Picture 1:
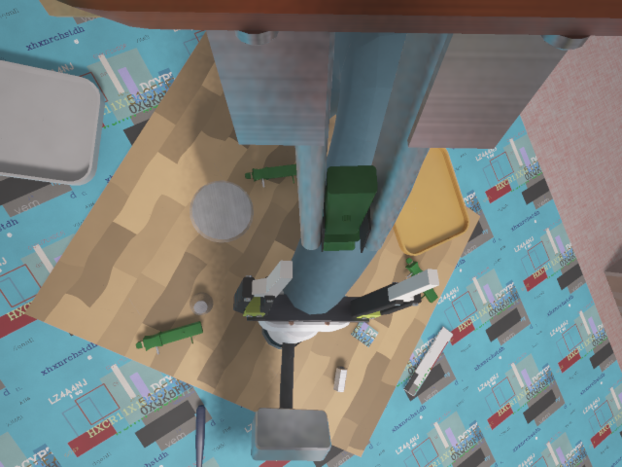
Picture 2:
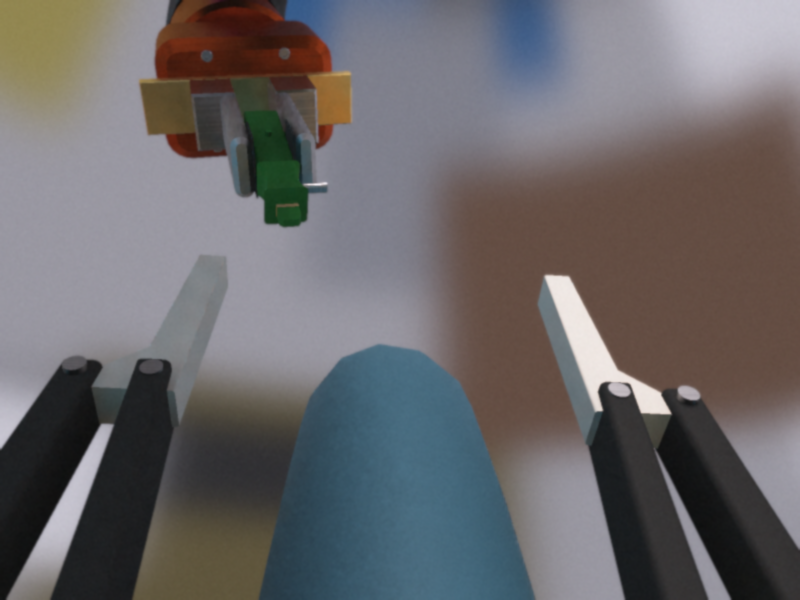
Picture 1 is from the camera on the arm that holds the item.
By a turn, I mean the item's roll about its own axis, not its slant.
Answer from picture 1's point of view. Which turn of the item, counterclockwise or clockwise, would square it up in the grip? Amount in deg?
clockwise, 3°
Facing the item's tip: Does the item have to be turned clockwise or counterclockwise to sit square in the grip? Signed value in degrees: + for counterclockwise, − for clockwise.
3
